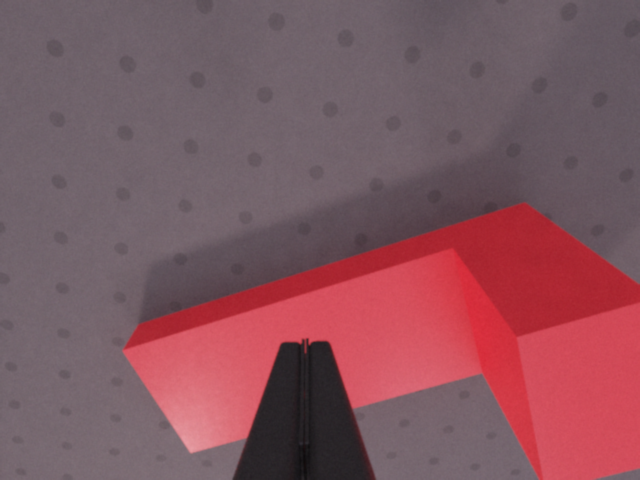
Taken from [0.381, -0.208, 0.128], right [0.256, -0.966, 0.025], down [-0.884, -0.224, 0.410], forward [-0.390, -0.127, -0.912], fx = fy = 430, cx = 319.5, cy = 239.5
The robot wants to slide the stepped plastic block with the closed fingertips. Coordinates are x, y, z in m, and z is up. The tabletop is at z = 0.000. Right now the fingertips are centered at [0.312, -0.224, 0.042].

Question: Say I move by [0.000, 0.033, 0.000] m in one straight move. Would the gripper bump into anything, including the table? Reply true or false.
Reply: false

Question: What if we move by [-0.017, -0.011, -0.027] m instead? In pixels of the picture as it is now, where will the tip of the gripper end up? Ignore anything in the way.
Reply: [325, 352]

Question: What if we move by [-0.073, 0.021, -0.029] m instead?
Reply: [203, 450]

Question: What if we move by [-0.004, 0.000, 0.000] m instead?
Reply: [301, 373]

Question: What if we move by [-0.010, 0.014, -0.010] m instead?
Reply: [247, 353]

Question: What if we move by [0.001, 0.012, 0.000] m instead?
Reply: [258, 347]

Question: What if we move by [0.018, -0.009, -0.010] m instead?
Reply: [357, 285]

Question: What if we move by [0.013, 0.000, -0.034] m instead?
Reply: [317, 255]
